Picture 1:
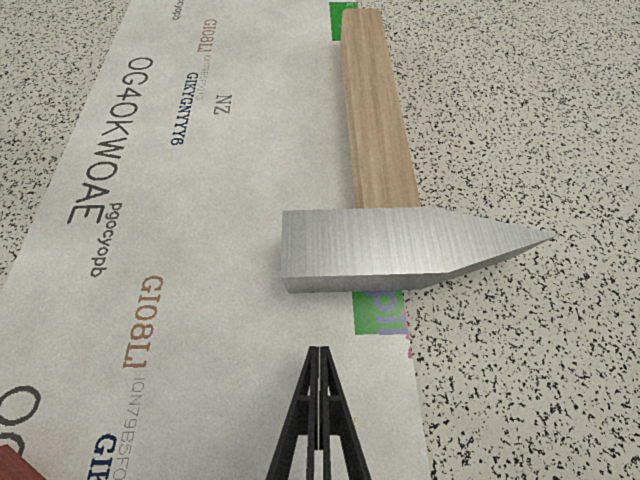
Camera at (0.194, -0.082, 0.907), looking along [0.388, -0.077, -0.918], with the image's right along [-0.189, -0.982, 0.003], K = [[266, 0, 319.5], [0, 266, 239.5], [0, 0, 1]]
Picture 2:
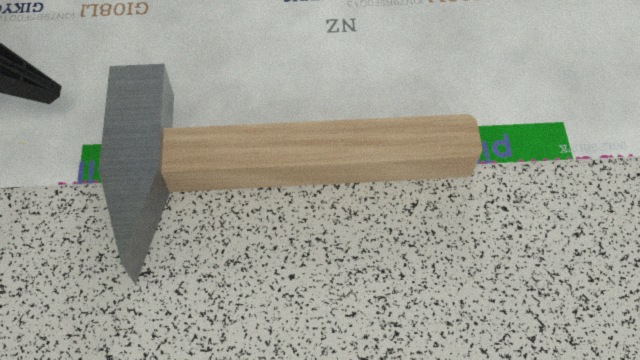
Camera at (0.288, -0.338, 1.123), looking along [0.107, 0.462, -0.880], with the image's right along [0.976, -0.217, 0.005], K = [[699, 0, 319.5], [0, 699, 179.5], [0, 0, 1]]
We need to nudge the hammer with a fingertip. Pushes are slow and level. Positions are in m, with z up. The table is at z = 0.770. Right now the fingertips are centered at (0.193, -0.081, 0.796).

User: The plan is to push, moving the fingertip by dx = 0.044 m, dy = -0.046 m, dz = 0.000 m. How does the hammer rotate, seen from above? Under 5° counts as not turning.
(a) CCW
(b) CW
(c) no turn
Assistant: c

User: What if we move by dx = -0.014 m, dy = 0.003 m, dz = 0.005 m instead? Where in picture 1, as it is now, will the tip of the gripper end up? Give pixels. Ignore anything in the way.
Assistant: (319, 404)

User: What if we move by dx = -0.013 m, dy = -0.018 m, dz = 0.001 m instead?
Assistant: (375, 387)
